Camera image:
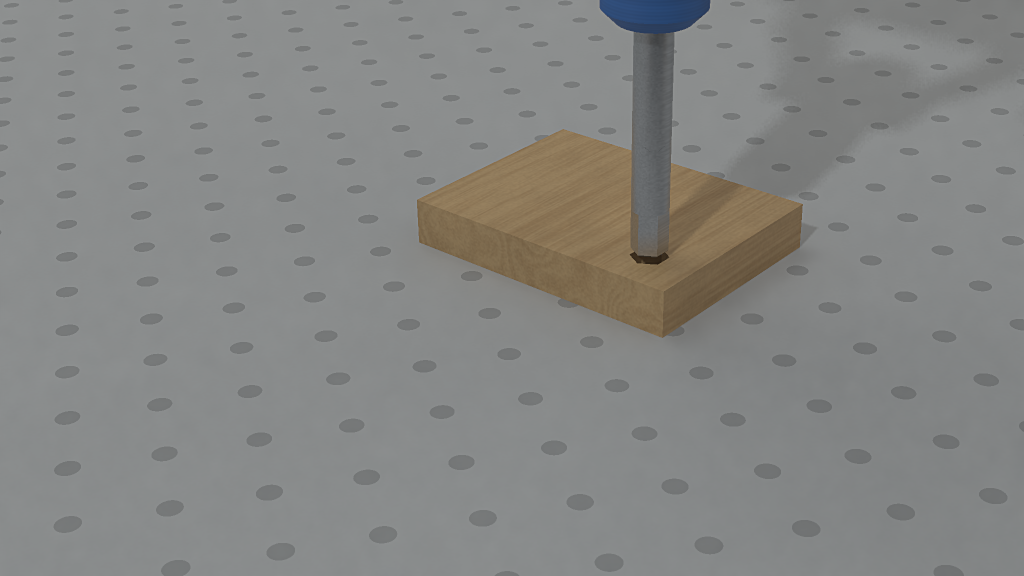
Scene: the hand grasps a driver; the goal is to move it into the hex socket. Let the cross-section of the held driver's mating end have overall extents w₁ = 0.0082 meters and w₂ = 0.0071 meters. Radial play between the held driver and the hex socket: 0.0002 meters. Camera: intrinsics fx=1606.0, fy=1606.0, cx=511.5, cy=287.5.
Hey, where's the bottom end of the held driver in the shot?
(649,250)
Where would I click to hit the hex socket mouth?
(649,255)
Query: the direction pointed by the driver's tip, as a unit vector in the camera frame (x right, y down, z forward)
[0.02, 0.88, 0.48]
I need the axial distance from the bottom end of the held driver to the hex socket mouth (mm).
1.4 mm
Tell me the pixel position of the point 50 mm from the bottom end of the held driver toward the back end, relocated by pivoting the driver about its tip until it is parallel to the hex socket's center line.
(654,26)
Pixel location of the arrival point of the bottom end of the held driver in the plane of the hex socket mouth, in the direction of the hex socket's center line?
(649,256)
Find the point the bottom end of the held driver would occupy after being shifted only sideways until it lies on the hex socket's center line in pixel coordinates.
(649,250)
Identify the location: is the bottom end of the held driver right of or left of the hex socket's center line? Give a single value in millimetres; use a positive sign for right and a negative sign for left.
-0.1
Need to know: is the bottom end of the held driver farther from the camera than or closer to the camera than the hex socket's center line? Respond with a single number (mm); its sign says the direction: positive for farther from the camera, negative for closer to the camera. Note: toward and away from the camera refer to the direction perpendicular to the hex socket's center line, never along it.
-0.1
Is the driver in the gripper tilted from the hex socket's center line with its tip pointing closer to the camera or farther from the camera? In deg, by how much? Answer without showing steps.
0°
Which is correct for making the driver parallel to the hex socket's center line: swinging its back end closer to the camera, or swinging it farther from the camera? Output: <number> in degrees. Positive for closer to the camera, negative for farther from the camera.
0
